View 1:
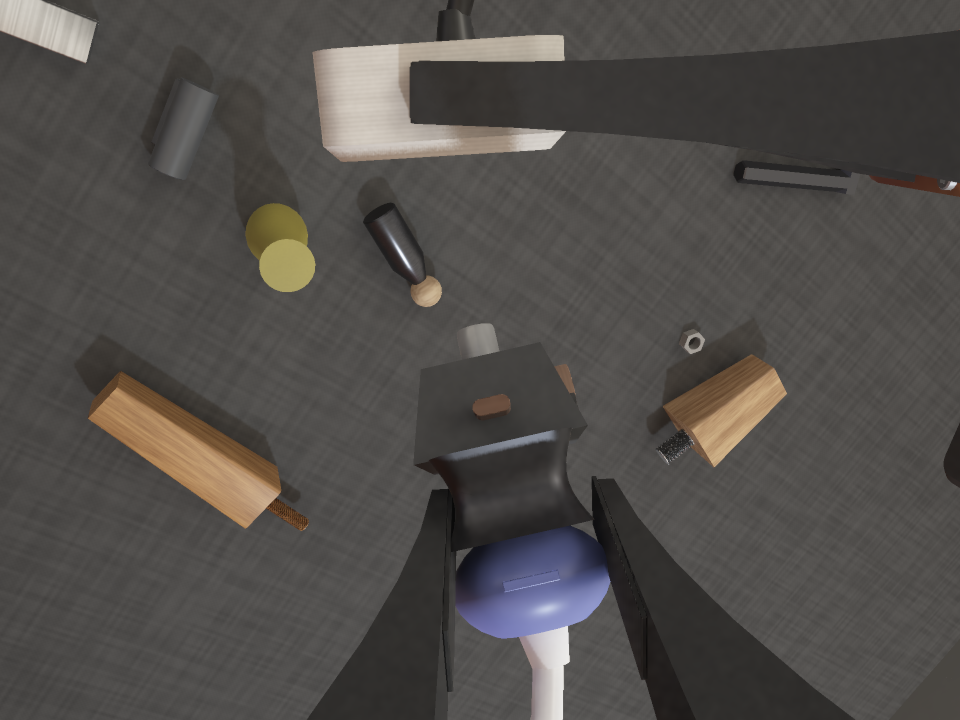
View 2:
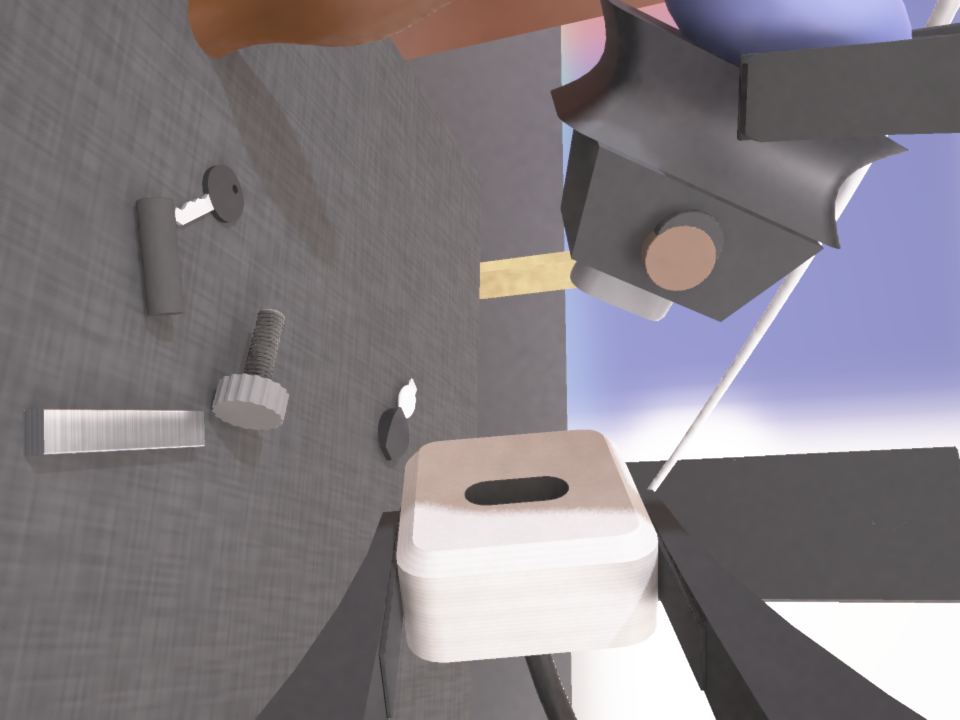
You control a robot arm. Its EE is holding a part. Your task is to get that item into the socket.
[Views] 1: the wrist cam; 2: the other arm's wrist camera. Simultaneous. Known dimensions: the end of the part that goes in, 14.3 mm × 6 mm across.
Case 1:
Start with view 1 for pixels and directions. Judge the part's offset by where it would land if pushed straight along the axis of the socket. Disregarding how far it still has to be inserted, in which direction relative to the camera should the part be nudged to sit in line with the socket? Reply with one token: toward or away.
away
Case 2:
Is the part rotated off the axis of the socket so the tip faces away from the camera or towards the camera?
Away
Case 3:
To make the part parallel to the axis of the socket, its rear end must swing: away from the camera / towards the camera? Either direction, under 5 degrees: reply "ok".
Away
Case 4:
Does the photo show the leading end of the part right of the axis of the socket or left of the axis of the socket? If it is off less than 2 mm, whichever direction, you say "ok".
ok
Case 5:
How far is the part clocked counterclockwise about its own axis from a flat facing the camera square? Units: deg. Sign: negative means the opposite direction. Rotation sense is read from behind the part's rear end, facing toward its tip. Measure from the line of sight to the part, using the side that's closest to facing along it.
0.3
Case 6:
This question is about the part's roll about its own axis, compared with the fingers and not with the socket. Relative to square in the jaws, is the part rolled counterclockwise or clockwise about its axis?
Counterclockwise
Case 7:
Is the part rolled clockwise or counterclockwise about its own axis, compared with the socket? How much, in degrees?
Clockwise, 1.5 degrees
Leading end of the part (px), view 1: [476, 334]
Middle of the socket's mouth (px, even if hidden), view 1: [462, 150]
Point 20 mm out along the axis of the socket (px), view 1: [470, 267]
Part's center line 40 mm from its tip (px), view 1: [532, 583]
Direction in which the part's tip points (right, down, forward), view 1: [-0.22, -0.96, 0.19]
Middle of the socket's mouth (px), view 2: [516, 490]
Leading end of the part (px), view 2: [615, 297]
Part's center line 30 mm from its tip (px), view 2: [737, 86]
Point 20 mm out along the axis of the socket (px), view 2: [508, 363]
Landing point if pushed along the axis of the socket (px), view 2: [618, 484]
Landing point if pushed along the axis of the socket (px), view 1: [464, 154]
